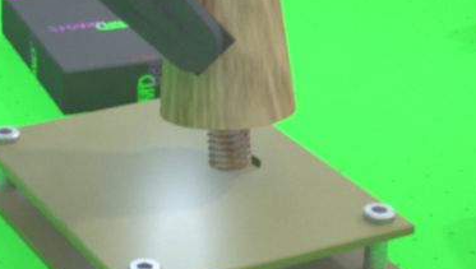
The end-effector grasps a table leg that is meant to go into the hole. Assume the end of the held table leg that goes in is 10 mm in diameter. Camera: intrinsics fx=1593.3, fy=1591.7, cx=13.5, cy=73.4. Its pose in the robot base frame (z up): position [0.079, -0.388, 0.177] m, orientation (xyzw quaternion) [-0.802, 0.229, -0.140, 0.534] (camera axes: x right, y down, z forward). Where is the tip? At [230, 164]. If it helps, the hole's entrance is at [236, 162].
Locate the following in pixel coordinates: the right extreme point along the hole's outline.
[261, 163]
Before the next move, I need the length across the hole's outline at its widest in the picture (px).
50
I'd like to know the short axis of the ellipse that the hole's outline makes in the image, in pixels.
22
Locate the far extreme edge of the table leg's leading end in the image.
[230, 157]
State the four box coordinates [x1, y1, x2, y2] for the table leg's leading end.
[209, 157, 251, 170]
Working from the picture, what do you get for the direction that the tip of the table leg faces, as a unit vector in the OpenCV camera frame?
[0.07, 0.96, 0.25]
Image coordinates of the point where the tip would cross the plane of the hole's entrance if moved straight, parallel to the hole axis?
[229, 169]
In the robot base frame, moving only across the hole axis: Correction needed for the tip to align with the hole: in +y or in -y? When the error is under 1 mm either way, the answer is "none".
+y
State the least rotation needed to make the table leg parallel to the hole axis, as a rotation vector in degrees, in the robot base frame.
[9, -2, 0]
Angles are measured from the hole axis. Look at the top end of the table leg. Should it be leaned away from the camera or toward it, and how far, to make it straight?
Toward the camera, 8 degrees
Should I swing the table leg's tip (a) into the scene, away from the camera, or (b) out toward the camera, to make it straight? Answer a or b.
a
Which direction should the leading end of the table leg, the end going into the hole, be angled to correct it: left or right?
left
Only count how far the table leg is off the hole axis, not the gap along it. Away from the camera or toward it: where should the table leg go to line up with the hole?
Away from it
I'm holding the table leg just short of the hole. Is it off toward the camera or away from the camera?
It's off toward the camera.
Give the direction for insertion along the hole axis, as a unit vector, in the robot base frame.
[0.00, 0.00, -1.00]
